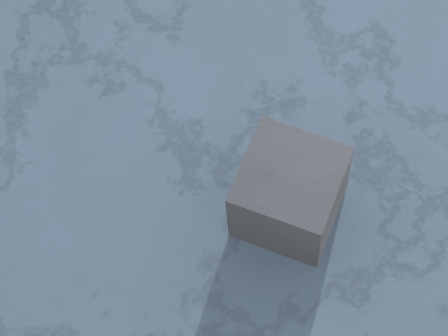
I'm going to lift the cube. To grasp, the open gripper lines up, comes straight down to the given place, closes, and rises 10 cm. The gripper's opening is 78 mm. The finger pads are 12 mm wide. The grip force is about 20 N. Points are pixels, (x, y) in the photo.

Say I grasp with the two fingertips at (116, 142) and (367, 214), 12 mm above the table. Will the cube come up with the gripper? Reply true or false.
true
